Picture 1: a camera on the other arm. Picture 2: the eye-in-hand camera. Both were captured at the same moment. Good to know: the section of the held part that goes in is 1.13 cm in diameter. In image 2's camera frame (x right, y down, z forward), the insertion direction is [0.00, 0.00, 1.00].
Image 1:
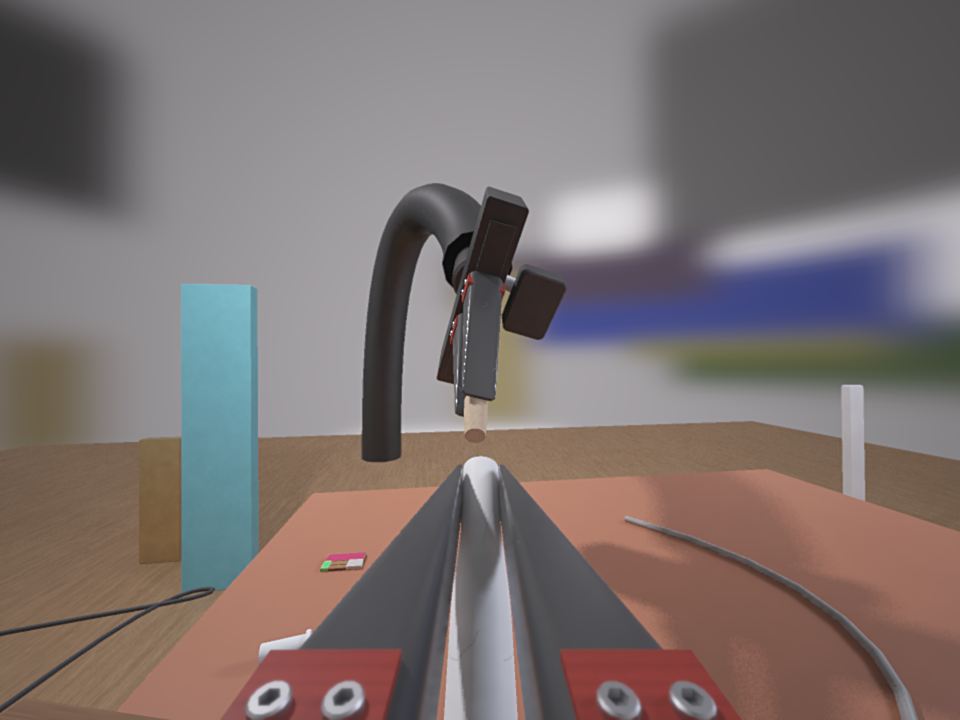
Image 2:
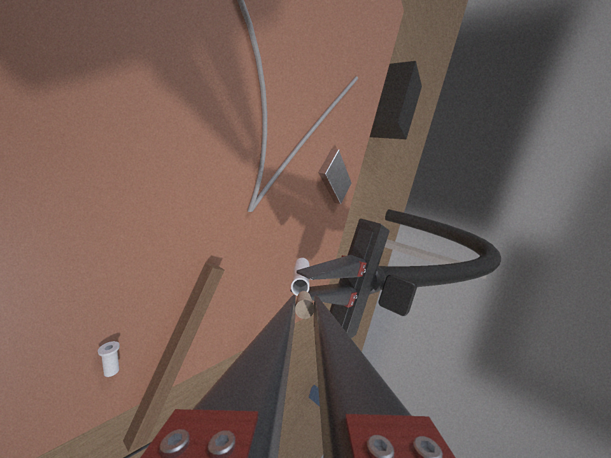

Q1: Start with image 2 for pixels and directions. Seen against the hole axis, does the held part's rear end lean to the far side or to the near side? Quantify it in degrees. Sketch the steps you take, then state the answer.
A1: Tip at (303, 297)
20 mm back along its center line: (304, 307)
If it were straight, that would be at (303, 307)
The difference has a component of 0.0 px to the near side
At about 1.58 px/mm, that's 0.0 / 1.58 = 0.0 mm
Its rear end leans asin(0.0 / 20) = 0° that way
So: 0°

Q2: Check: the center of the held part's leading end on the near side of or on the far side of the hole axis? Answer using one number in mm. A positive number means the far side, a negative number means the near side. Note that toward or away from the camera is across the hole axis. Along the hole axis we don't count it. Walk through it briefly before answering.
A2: Image 2: tip at (303, 297), hole at (300, 287)
Image 1: tip at (475, 435), hole at (480, 468)
Let g be the gap along the axis, d the offset away from image 2's camera, and s the offset to the right in image 2
s ≈ 3.1 mm
In image 2 it looks 7.1 mm out along the axis: 0.25 g + 0.97 d - 0.03 s = 7.1
In image 1 it looks 14.2 mm out along the axis: 0.76 g + 0.17 d + 0.63 s = 14.2
Solving: g = 15.3 mm, d = 3.5 mm
So: 3.5

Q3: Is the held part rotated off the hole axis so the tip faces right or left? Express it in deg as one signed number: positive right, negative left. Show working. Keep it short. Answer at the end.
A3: Tip at (303, 297)
20 mm back along its center line: (304, 307)
If it were straight, that would be at (303, 307)
The difference has a component of 1.0 px right
At about 1.58 px/mm, that's 1.0 / 1.58 = 0.6 mm
Its rear end leans asin(0.6 / 20) = 2° that way, so its tip points left
So: -2
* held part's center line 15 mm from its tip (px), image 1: (475, 413)
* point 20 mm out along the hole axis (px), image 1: (480, 434)
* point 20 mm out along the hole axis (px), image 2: (299, 294)
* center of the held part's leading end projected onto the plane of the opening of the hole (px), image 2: (304, 291)
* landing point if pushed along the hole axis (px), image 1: (474, 462)
